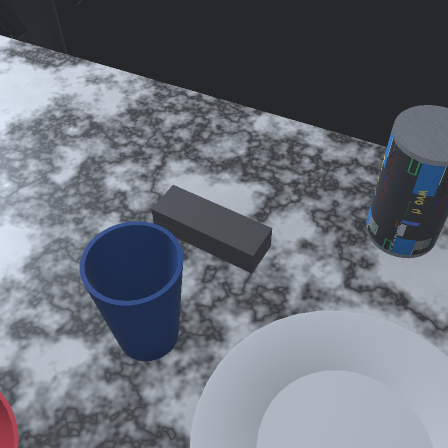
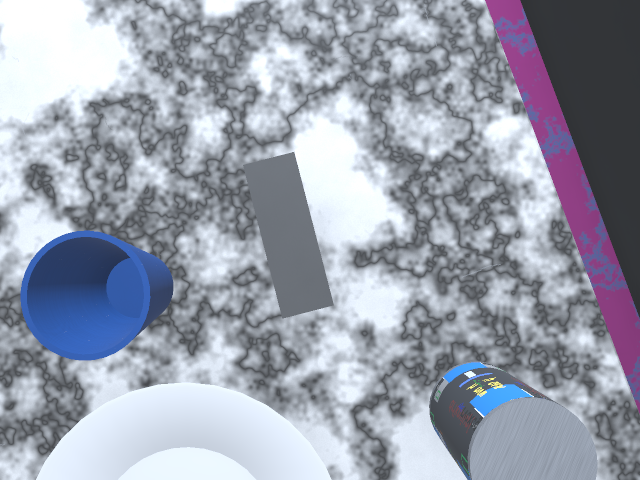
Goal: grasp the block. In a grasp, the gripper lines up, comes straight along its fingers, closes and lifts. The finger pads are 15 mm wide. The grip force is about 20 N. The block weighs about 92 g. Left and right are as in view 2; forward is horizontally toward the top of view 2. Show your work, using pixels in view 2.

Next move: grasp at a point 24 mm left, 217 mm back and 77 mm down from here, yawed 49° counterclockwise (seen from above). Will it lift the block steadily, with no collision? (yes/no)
Open fingertips: (255, 230) and (309, 144)
Their height above the table: 36 mm
Way in: clear.
Between the pads: nothing. They close 6 mm short of it.
Answer: no
